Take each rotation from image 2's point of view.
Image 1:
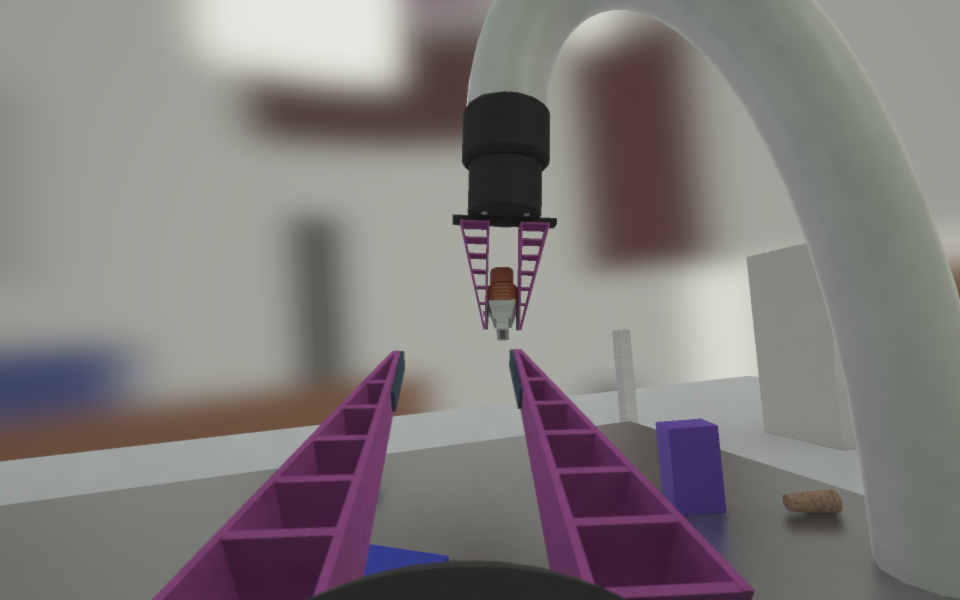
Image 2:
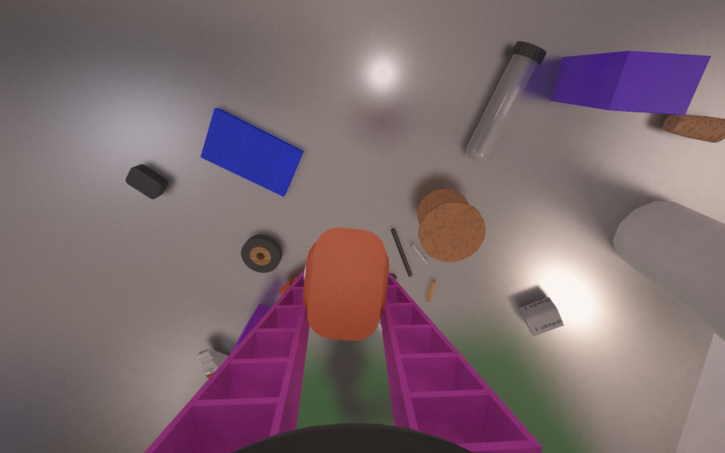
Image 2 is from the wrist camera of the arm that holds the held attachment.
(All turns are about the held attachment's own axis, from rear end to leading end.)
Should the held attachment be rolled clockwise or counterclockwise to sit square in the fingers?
Counterclockwise
